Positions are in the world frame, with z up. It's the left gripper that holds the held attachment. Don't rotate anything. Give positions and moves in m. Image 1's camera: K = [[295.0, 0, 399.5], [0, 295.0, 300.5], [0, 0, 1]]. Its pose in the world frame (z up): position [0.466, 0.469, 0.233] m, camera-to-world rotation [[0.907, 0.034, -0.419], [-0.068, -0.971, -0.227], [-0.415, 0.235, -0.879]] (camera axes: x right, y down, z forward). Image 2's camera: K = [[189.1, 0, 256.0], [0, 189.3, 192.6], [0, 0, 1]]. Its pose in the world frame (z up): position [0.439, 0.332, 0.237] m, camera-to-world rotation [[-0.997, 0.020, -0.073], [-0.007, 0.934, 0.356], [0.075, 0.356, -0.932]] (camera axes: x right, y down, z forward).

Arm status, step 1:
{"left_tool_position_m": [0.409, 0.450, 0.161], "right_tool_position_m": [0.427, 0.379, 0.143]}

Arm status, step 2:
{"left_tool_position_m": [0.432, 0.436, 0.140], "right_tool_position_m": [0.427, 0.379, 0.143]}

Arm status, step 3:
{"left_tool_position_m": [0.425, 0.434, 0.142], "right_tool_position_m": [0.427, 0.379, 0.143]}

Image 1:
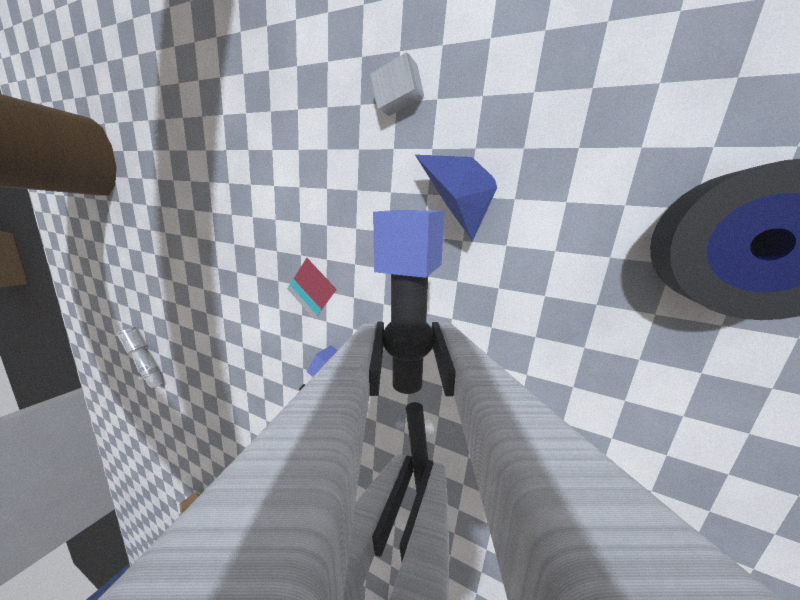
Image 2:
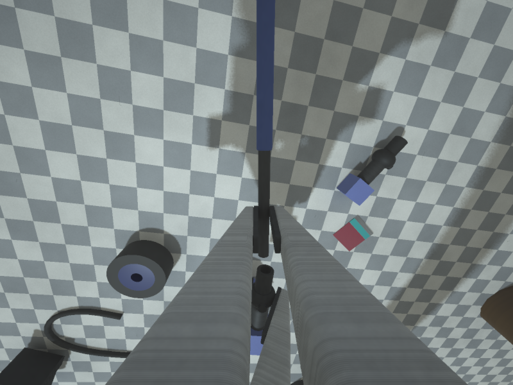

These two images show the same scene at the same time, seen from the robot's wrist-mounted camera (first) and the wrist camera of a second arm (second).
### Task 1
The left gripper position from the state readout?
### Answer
[0.425, 0.434, 0.142]
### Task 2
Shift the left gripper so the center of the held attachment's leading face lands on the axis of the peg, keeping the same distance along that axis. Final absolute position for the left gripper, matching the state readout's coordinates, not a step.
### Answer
[0.426, 0.434, 0.141]
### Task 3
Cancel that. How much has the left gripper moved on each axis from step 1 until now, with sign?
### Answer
[0.016, -0.016, -0.019]
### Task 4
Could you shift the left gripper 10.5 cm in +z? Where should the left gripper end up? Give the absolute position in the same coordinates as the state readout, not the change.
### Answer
[0.425, 0.434, 0.247]
